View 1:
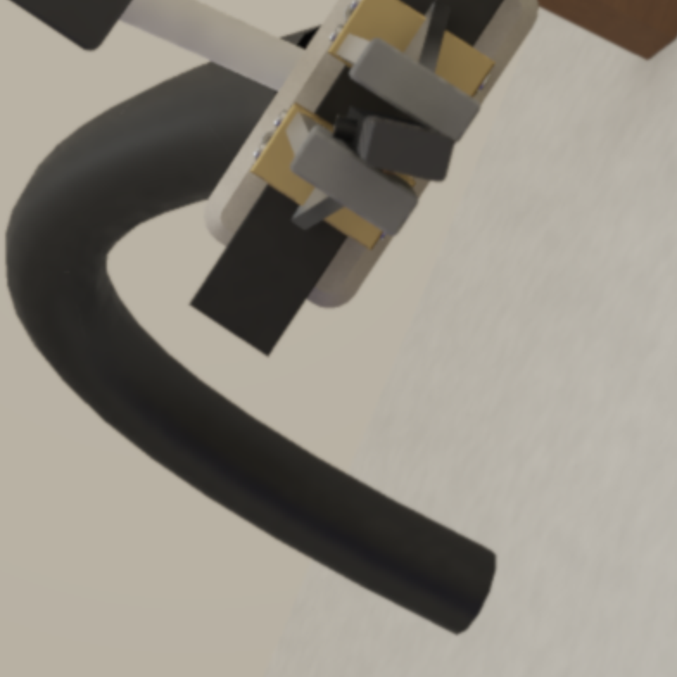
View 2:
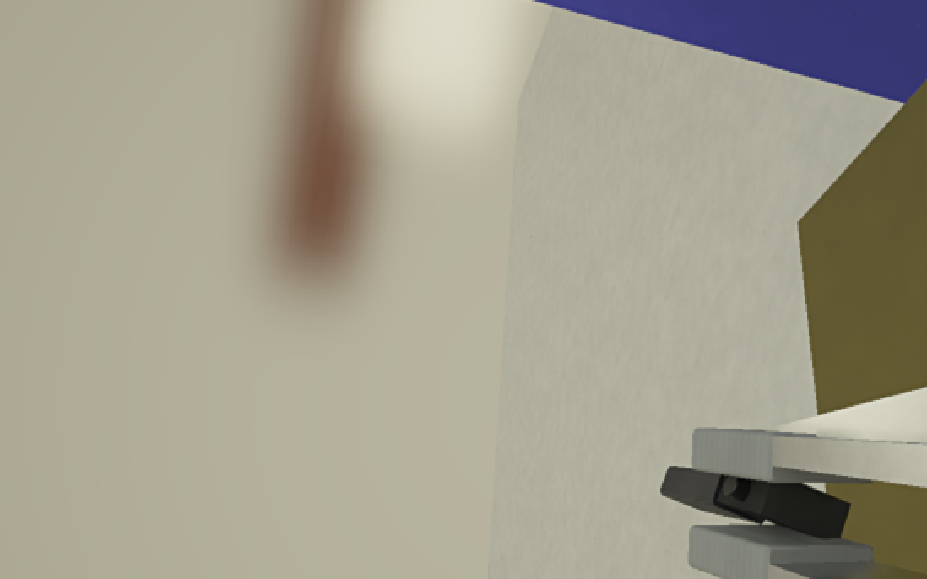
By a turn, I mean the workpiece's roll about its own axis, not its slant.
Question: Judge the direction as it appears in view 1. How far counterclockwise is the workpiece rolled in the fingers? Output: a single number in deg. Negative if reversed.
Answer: 20

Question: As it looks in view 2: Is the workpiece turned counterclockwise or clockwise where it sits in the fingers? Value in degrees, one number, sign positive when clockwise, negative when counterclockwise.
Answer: 20

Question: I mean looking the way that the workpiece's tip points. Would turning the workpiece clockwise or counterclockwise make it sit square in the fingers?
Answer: Counterclockwise

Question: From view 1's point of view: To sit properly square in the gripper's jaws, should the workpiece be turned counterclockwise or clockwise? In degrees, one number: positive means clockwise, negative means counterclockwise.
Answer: 20
